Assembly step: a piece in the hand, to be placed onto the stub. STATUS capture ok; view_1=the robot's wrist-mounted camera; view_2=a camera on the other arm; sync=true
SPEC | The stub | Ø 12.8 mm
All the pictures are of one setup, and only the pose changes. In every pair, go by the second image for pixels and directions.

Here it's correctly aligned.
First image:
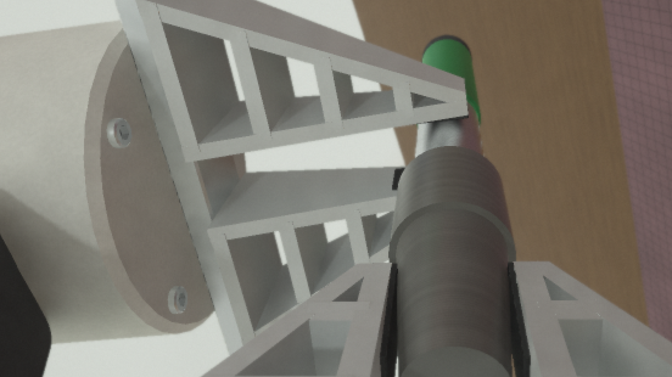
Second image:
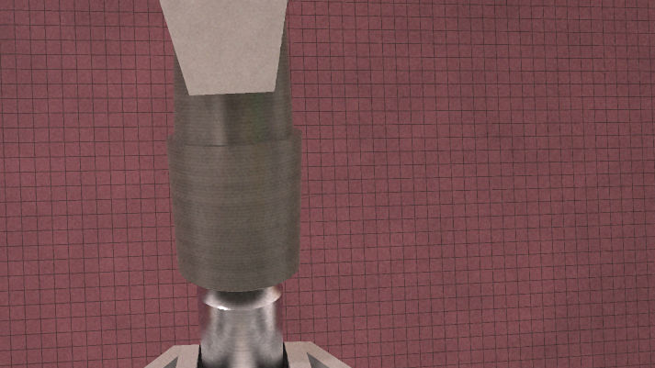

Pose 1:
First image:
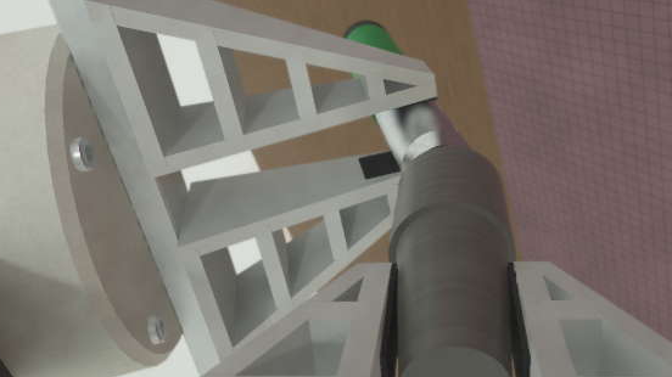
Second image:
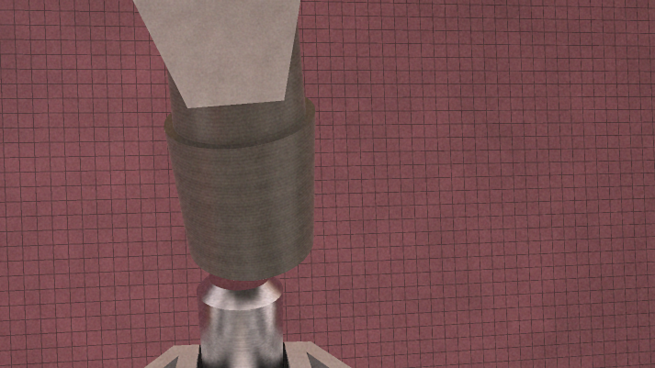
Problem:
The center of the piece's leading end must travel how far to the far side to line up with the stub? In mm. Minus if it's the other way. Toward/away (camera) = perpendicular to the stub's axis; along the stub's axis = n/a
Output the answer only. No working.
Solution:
0

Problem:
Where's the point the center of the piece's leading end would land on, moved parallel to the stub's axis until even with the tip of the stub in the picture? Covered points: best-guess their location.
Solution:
(251,276)

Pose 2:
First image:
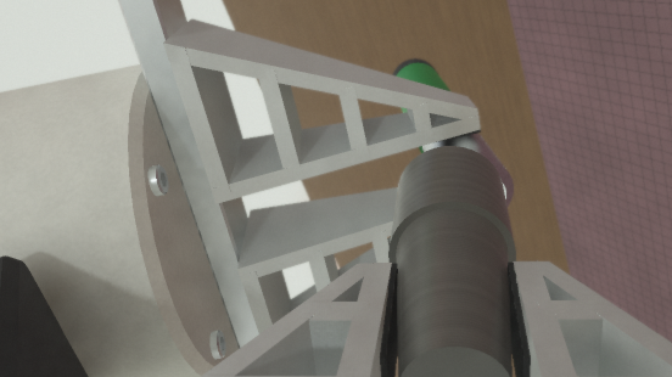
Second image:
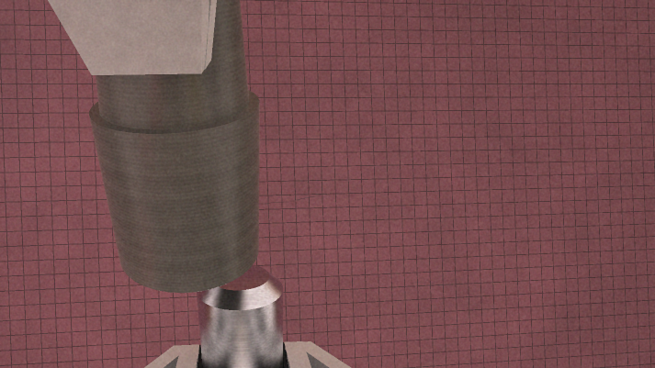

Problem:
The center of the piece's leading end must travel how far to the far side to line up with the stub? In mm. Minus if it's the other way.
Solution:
+7

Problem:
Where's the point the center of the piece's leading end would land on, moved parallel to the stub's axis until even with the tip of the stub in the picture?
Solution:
(193,300)

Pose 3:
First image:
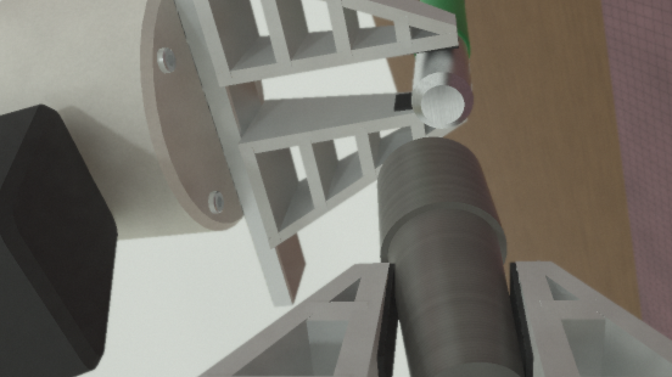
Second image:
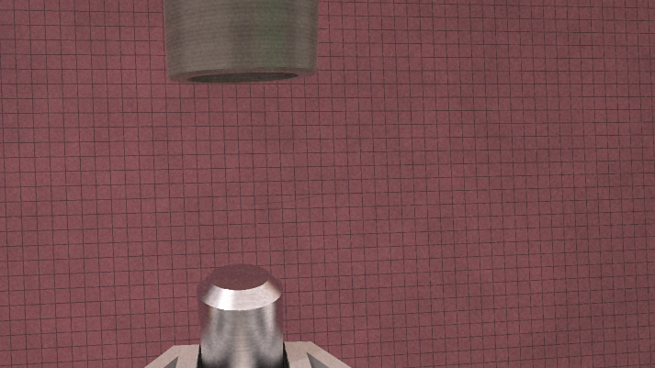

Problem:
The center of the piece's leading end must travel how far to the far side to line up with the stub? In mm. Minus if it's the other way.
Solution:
+2

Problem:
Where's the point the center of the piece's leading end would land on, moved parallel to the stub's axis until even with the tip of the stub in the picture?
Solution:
(248,282)

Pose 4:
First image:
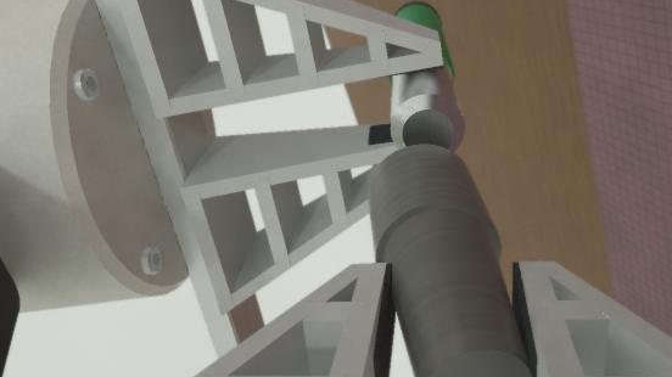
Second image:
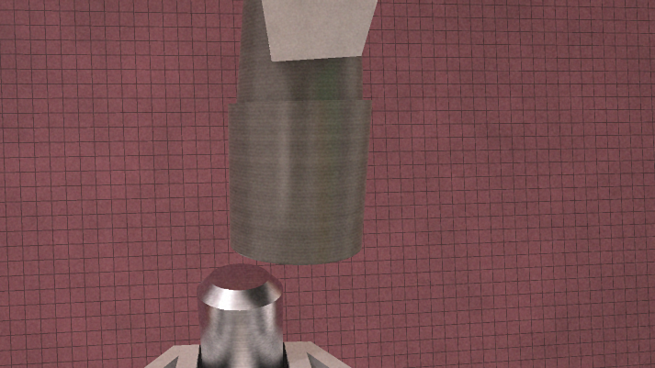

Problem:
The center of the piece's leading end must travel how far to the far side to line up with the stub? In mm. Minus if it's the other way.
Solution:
+2

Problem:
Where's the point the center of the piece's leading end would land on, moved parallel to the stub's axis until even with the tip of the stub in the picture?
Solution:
(293,282)
